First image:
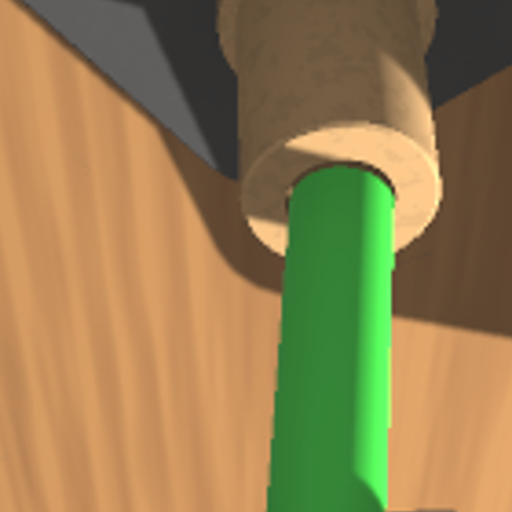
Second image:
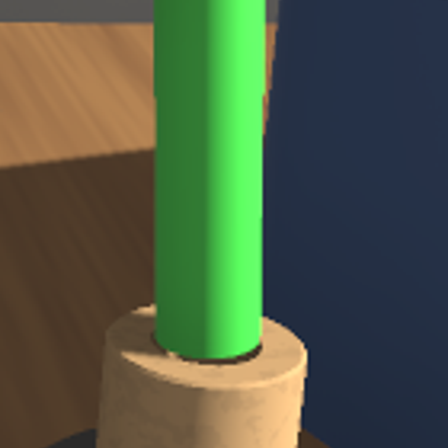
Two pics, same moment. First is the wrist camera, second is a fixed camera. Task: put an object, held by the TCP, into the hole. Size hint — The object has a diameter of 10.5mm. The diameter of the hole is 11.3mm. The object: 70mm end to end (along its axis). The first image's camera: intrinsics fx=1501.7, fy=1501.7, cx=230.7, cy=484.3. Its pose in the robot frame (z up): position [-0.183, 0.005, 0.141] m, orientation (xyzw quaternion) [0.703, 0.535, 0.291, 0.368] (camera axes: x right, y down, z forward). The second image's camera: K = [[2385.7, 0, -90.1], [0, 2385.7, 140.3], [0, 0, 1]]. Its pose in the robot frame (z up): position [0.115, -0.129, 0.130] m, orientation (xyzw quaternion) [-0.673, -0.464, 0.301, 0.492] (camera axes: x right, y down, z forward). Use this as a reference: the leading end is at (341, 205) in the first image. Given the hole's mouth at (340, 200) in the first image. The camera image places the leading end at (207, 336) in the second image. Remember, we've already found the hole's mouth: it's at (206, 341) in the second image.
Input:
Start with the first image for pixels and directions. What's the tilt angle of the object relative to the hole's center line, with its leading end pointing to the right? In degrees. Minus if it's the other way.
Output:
+5
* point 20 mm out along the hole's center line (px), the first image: (352, 354)
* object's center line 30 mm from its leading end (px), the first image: (329, 447)
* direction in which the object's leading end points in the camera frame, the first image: [0.08, -0.83, 0.56]
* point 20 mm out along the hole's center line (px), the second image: (225, 155)
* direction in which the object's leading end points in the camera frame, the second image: [0.04, 0.94, 0.35]
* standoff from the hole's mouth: 1 mm
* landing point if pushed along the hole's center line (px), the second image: (206, 341)
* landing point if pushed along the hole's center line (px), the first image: (341, 200)

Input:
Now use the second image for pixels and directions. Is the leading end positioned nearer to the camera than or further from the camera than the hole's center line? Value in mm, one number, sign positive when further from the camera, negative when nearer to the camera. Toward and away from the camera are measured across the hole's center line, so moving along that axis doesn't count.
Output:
0
